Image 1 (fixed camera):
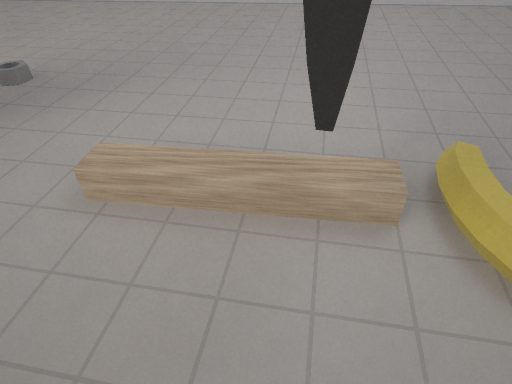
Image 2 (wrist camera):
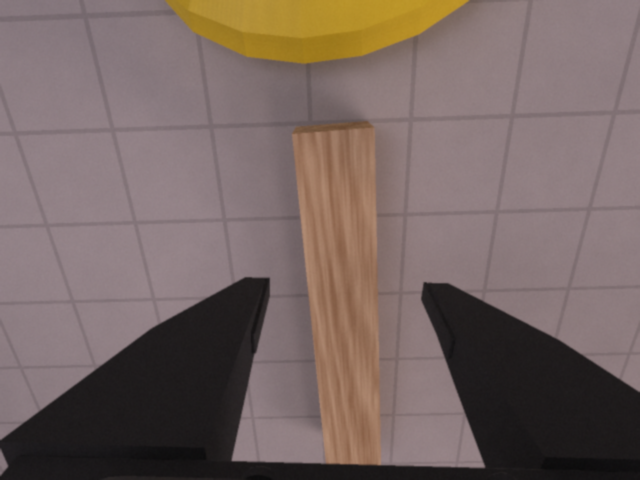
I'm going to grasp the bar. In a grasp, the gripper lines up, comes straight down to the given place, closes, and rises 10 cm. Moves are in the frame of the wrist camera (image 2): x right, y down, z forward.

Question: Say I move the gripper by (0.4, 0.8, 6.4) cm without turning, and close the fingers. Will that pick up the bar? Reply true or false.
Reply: true
